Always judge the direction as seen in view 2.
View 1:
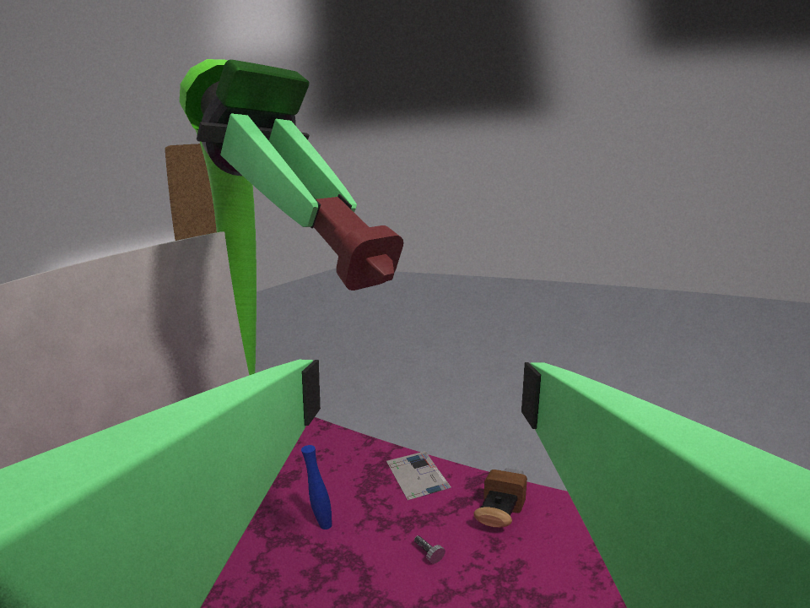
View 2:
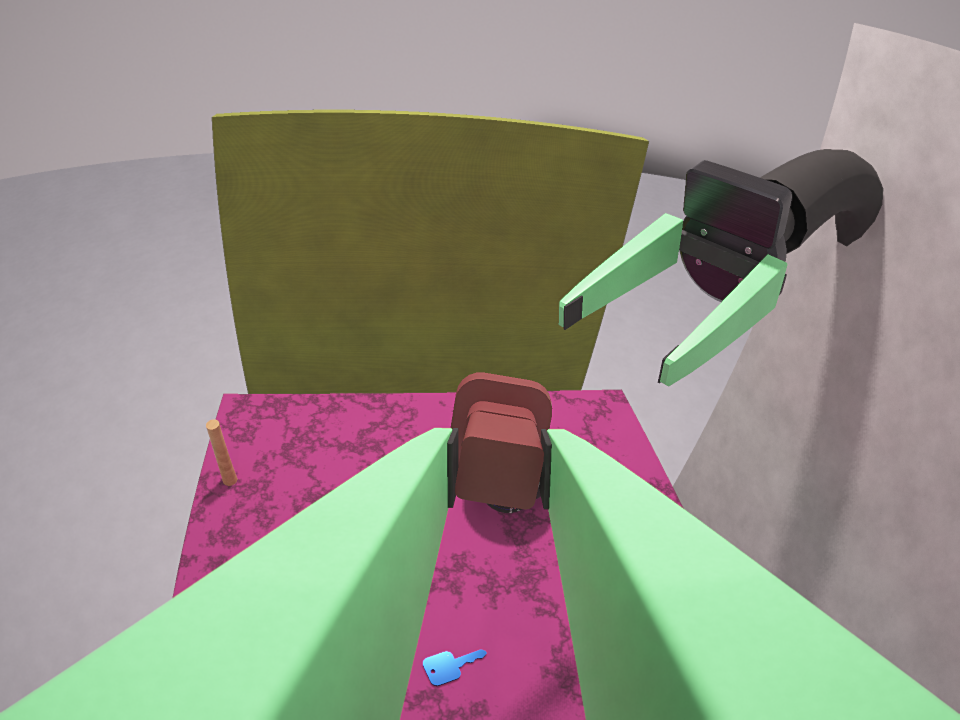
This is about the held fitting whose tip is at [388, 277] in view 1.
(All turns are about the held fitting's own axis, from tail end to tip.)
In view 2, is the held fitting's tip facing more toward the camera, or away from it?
Away

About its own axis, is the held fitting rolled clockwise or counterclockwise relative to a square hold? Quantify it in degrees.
9° clockwise
